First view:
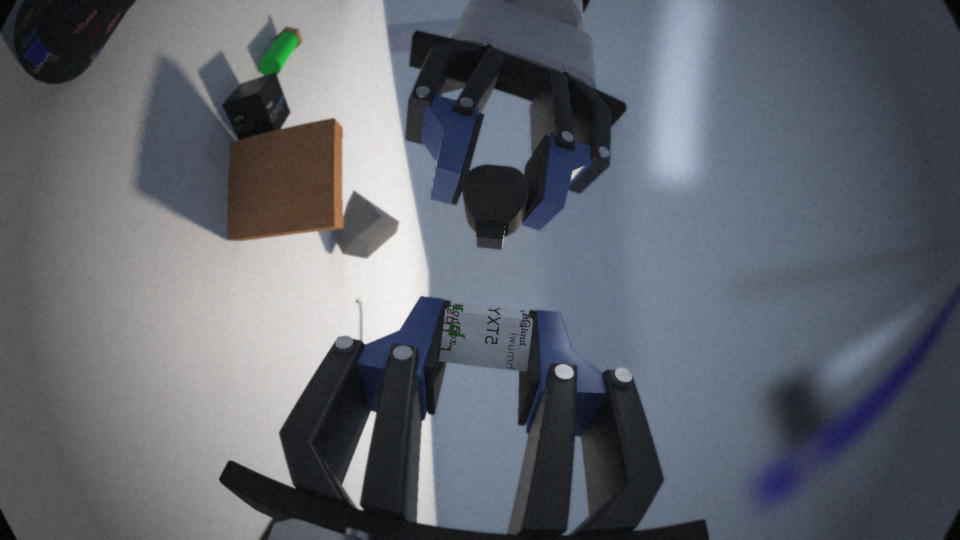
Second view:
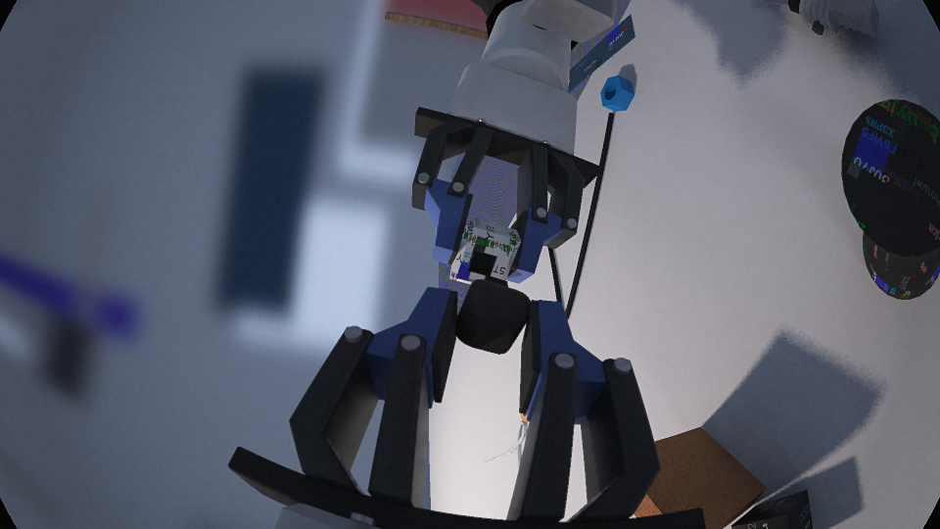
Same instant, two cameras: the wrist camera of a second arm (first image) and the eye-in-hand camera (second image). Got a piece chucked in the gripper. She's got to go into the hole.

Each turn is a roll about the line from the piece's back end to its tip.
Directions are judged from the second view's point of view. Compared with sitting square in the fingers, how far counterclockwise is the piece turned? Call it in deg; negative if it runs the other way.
-16
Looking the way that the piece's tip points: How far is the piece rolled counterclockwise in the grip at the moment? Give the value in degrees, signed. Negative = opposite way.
-16
